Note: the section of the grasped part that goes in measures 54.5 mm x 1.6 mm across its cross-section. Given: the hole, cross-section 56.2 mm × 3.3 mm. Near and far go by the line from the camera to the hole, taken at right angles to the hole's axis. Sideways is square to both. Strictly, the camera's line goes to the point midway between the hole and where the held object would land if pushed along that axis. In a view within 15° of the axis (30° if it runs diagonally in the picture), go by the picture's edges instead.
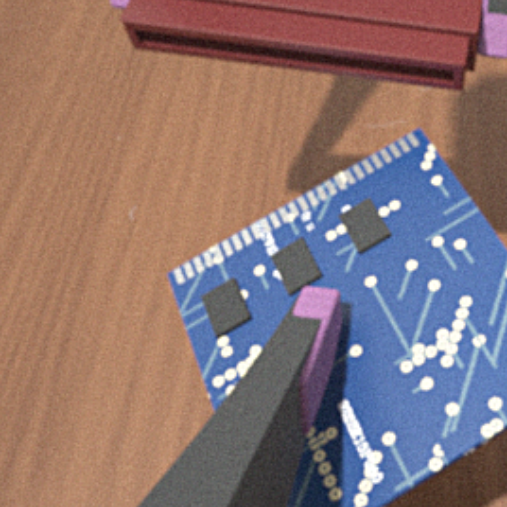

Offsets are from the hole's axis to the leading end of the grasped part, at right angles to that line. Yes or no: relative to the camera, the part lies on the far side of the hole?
Yes
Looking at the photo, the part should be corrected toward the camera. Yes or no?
Yes
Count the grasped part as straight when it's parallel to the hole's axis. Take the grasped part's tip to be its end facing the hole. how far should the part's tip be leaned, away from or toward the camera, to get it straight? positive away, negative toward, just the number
-20.1°
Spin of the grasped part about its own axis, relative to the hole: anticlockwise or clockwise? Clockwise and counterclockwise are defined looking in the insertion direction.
anticlockwise
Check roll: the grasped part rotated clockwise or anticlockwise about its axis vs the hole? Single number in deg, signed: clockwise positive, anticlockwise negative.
-17.6
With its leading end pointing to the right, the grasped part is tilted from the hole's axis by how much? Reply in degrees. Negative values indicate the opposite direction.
-28.2
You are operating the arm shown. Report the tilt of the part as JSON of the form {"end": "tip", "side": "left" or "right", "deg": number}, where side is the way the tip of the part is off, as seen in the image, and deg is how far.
{"end": "tip", "side": "left", "deg": 28.2}
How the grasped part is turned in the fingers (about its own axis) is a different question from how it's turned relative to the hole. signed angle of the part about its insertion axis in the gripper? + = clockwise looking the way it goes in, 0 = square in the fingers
-20.3°
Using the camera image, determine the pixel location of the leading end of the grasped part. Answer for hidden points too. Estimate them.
[297, 200]
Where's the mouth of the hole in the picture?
[296, 57]
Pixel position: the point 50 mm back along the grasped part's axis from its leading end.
[406, 411]
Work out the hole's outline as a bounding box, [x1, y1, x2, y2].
[133, 29, 454, 84]
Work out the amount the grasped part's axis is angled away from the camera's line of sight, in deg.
45.7°
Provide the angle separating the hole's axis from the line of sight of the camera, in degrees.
46.1°
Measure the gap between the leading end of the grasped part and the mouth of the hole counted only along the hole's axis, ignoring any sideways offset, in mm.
17 mm
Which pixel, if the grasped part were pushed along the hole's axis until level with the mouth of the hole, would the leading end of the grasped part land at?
[316, 135]
